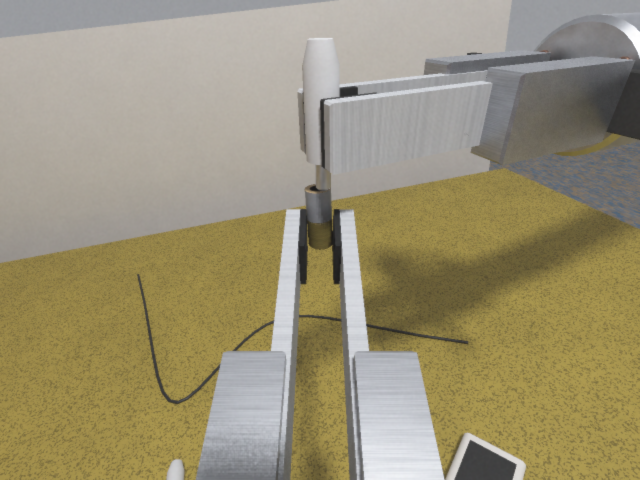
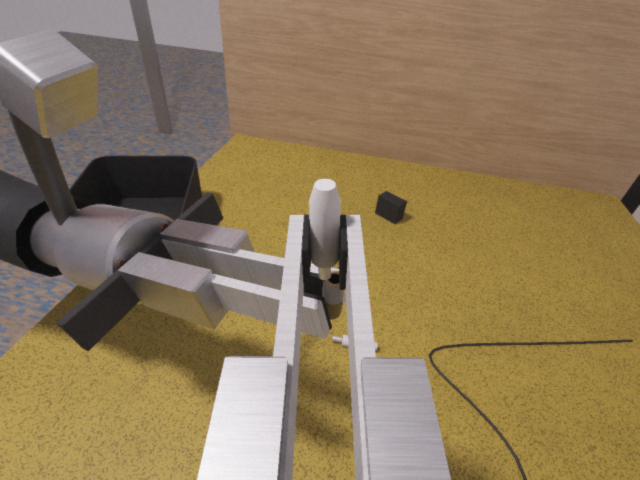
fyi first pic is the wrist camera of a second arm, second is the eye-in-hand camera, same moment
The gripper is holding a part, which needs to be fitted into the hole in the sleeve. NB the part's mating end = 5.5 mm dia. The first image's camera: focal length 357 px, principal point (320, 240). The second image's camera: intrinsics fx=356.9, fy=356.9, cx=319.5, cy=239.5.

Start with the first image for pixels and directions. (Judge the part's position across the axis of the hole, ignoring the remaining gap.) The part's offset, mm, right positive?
2.1 mm

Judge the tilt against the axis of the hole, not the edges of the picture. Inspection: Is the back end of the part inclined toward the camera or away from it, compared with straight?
The back end is inclined 3° toward the camera.

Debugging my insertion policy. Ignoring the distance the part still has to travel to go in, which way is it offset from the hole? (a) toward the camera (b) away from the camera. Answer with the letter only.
a

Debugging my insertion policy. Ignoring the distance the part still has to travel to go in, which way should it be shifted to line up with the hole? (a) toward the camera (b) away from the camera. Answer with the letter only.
b

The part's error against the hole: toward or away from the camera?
Toward
